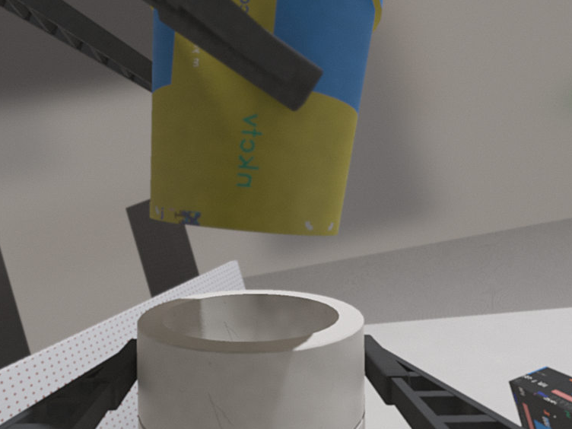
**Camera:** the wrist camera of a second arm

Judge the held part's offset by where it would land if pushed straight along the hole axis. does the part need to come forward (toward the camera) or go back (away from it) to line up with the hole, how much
back, 13.8 mm
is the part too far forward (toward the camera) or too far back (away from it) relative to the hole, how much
too far forward, 13.8 mm
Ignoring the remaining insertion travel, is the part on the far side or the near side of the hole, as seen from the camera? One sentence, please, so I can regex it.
It is on the near side.
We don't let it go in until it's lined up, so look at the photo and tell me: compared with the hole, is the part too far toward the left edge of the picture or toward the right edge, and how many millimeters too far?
Toward the left edge, 1.3 mm
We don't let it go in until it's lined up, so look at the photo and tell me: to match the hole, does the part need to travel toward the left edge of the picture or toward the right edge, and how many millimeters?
Toward the right edge, 1.3 mm
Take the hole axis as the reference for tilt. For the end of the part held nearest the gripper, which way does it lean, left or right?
right
